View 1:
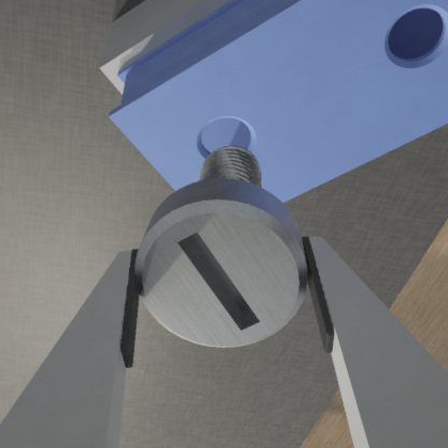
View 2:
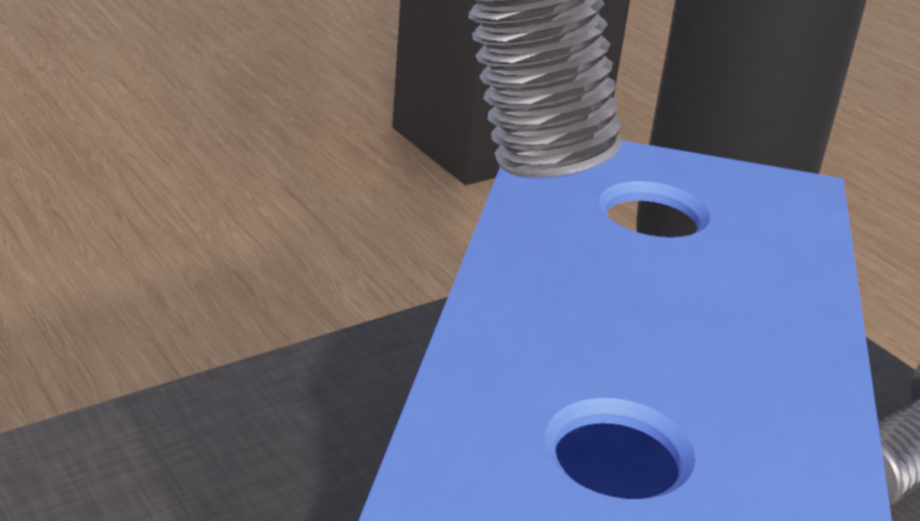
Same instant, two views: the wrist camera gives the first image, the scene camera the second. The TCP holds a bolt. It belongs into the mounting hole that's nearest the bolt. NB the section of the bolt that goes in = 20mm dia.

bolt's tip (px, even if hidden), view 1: (231, 172)
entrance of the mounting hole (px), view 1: (226, 141)
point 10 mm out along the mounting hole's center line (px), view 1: (228, 155)
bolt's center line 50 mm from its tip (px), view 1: (223, 250)
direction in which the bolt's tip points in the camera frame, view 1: [0.07, -0.38, 0.92]
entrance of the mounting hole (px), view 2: (619, 446)
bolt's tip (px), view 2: (560, 154)
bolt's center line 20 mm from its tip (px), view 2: (539, 29)
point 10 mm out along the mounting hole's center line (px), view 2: (629, 399)
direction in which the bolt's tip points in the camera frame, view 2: [0.19, 0.88, 0.43]
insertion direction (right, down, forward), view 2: [-0.09, 0.84, 0.53]
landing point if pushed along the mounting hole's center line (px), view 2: (524, 392)
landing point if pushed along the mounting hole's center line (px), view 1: (223, 100)
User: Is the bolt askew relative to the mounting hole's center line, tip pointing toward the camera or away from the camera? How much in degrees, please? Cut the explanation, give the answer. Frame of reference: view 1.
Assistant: away, 17 degrees
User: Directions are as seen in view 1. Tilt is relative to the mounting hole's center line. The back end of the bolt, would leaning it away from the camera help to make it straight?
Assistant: Yes
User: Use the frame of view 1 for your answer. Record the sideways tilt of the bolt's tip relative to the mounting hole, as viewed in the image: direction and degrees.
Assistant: Right, 5°
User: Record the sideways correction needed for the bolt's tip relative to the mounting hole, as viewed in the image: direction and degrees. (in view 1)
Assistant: Left, 5°
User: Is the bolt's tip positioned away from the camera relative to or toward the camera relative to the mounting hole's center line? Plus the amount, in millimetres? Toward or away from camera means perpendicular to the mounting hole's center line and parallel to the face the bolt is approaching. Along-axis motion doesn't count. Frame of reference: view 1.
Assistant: toward, 20 mm
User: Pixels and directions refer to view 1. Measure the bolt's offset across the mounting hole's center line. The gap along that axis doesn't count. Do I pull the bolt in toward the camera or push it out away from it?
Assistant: Push it out away from the camera, 20 mm.
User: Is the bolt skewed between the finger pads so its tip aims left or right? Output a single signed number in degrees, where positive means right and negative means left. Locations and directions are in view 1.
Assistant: 5
